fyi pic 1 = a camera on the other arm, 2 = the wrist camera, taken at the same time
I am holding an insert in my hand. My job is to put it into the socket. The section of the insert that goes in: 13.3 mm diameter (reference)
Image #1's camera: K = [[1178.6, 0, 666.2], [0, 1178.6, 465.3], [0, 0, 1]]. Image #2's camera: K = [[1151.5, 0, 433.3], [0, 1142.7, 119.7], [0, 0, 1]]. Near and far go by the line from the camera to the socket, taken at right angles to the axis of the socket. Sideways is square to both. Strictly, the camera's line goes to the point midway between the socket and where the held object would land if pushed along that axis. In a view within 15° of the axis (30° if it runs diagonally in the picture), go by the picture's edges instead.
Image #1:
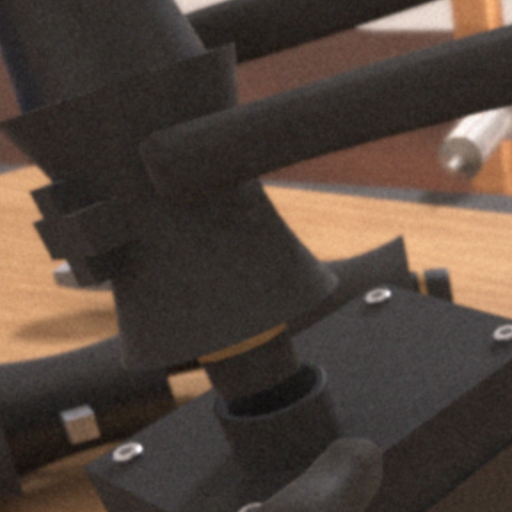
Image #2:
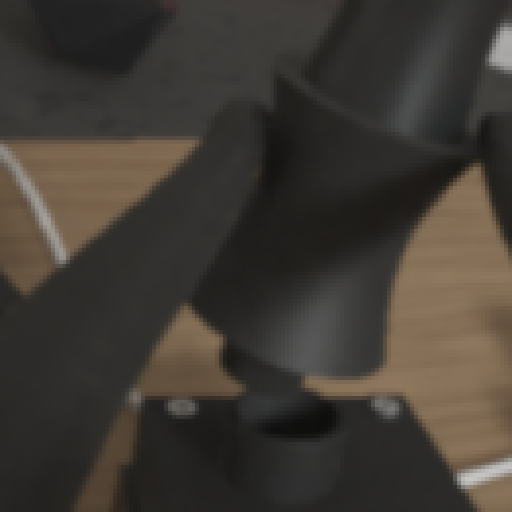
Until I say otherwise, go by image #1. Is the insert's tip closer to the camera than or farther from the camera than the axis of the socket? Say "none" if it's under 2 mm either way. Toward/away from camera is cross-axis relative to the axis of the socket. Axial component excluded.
closer

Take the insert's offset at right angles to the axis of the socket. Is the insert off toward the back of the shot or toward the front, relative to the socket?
Toward the front

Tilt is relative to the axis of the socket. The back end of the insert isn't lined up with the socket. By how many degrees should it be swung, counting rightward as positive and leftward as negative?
+3°

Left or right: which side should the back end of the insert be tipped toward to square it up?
Right

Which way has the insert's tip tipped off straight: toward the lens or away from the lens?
Toward the lens, by 13°.

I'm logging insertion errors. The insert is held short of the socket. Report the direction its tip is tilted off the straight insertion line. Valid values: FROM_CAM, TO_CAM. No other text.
TO_CAM
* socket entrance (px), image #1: (269, 389)
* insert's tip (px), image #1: (260, 379)
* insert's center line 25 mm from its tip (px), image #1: (183, 220)
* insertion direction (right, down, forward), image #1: [0.15, 0.79, 0.59]
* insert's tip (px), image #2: (258, 372)
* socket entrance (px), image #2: (289, 411)
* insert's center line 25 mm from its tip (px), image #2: (326, 224)
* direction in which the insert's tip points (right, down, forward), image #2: [-0.41, 0.89, 0.20]
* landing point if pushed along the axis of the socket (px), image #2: (253, 401)
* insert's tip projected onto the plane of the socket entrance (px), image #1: (272, 406)

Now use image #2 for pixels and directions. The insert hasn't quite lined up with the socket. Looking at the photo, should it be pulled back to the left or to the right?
It should be pulled back to the right.

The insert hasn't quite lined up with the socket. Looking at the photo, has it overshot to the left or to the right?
It has overshot to the left.
